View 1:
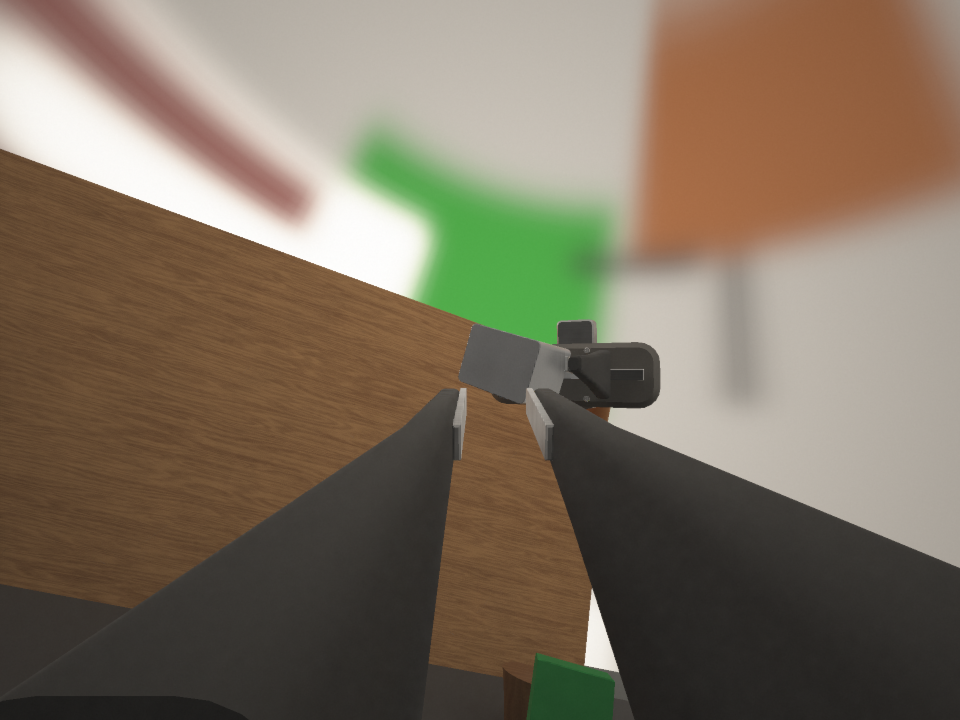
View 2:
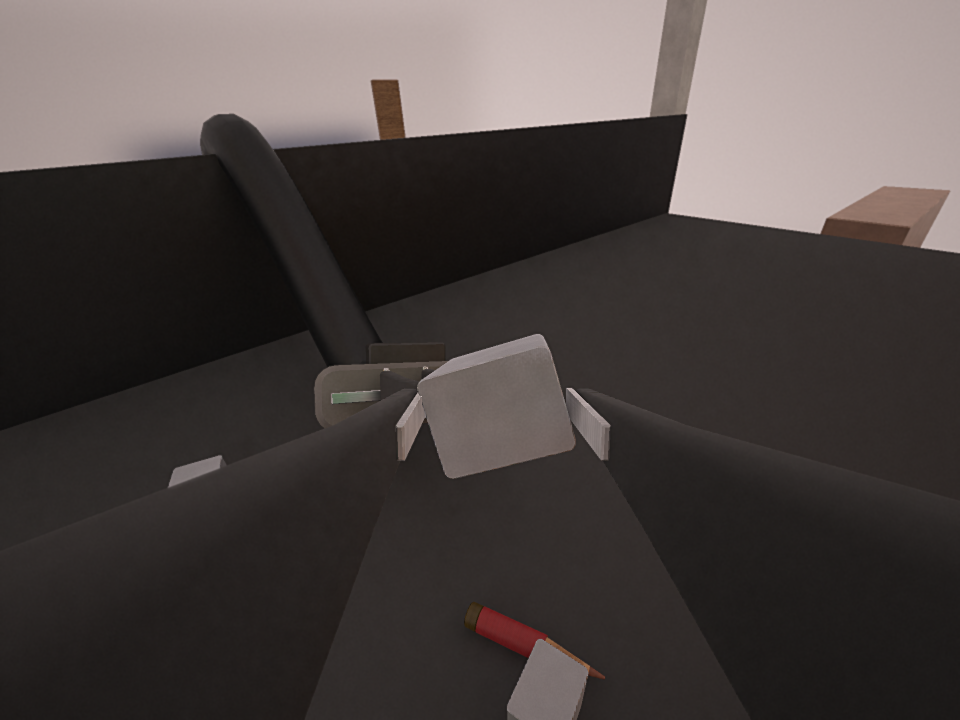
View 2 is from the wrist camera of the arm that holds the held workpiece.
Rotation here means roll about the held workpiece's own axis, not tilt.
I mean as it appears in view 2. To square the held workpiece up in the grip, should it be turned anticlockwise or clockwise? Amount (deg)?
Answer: 17 degrees clockwise
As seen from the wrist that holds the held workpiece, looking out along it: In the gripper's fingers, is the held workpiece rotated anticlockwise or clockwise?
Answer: Anticlockwise
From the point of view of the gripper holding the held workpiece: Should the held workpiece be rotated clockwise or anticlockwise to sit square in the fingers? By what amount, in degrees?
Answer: 17 degrees clockwise
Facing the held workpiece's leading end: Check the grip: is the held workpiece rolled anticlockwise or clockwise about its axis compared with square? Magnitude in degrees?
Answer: 17 degrees clockwise
